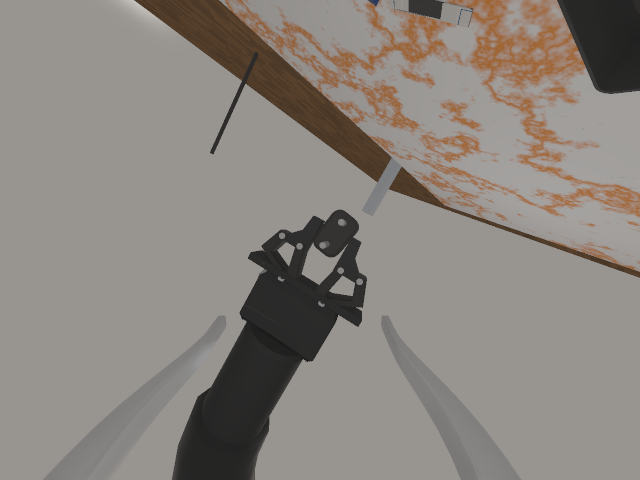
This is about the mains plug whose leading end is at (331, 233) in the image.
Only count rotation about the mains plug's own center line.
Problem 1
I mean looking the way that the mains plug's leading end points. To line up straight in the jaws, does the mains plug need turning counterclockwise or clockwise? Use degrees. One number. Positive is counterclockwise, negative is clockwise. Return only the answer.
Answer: -9.3
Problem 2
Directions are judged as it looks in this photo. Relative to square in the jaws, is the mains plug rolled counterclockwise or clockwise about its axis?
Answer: clockwise
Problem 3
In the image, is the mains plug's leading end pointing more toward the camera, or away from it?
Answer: toward
